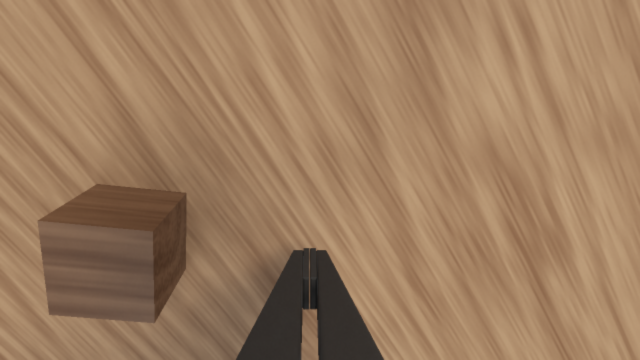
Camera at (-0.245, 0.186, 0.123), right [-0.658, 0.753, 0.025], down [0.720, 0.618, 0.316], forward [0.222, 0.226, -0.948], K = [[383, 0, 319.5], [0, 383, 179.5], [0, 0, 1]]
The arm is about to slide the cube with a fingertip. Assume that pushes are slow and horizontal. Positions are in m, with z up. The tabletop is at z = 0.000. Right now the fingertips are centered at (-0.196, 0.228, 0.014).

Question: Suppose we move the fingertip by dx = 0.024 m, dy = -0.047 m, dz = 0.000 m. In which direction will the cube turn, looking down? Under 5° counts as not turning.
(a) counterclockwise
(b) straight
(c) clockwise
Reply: a

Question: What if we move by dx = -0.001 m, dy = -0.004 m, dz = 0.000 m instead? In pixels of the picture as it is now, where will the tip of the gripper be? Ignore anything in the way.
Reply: (302, 253)
